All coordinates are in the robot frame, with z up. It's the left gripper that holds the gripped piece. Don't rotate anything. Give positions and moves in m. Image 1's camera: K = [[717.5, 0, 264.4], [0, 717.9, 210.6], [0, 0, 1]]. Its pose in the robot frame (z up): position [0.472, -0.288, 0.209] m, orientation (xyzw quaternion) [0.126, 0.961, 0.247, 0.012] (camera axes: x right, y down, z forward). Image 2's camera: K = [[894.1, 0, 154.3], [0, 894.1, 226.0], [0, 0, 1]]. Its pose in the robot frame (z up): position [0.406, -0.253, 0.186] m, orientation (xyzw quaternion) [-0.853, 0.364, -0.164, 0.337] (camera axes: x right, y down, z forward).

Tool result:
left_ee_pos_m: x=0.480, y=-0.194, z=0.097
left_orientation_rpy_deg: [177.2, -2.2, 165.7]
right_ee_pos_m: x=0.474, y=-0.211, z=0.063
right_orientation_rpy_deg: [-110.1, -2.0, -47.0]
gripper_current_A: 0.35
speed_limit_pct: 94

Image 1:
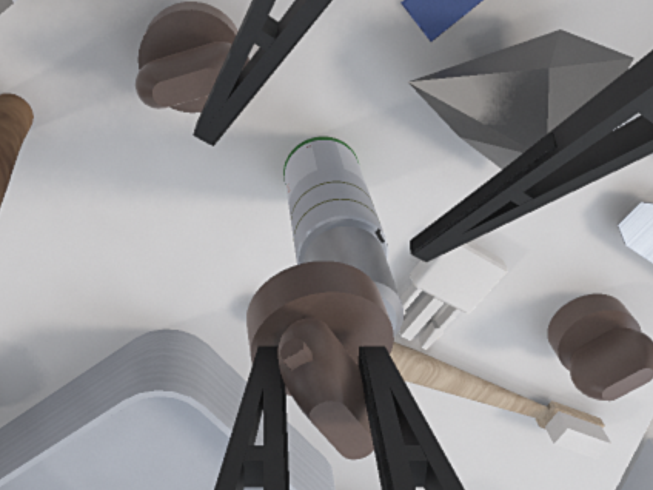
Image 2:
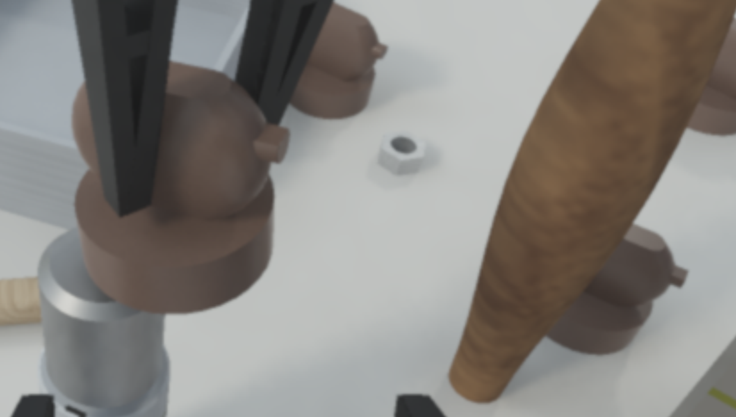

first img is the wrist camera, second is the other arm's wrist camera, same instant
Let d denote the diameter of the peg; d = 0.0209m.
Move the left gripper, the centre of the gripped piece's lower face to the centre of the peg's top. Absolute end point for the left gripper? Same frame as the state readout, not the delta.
x=0.471, y=-0.187, z=0.094
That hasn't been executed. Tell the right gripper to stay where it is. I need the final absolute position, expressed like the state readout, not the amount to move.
x=0.474, y=-0.211, z=0.063
